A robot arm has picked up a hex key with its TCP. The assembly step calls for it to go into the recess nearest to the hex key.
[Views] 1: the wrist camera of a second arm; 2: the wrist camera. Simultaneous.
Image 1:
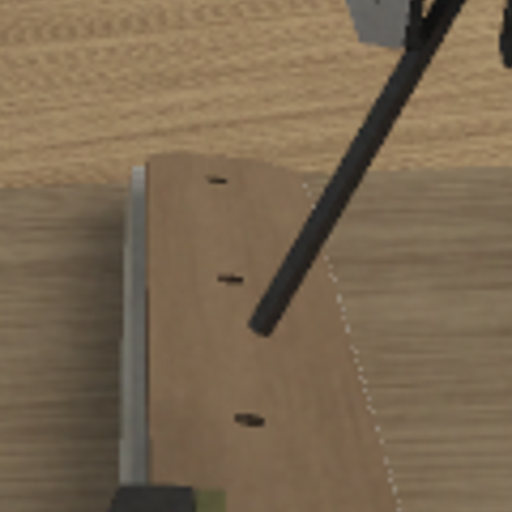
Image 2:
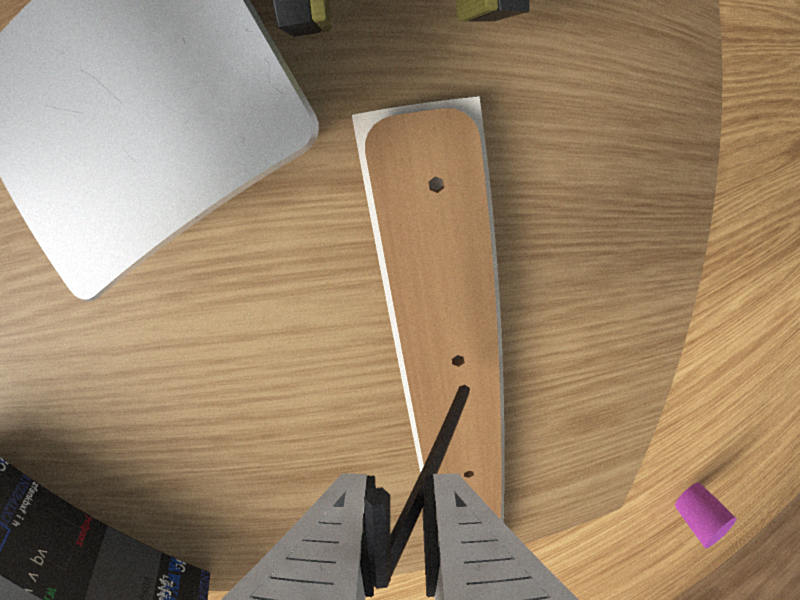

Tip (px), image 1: (258, 329)
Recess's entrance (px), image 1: (249, 420)
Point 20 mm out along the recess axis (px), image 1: (273, 261)
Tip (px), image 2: (464, 389)
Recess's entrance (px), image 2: (458, 360)
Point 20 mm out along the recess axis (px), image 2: (467, 404)
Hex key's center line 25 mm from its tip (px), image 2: (440, 447)
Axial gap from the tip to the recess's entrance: 10.6 mm
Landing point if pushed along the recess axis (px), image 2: (459, 367)
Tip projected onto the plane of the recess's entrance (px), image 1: (246, 412)
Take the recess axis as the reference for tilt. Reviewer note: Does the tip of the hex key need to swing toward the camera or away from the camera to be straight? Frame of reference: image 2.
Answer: The tip needs to swing 8.8° toward the camera.
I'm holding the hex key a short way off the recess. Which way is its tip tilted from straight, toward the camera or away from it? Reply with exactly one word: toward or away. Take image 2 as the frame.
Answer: away
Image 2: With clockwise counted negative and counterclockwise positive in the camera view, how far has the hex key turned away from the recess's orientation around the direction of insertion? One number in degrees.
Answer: -9.1°
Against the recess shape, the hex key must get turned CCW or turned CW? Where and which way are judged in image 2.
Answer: CCW
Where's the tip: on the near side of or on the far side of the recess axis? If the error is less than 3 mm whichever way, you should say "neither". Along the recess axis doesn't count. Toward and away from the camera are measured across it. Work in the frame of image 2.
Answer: neither
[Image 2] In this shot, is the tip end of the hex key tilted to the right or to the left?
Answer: It's tilted to the right.
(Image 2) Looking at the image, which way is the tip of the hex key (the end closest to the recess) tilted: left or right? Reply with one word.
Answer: right
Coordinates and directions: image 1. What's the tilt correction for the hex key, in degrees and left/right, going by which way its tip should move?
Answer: 19.8° right
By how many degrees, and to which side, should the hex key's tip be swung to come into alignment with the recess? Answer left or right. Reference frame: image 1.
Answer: 19.8 degrees, right
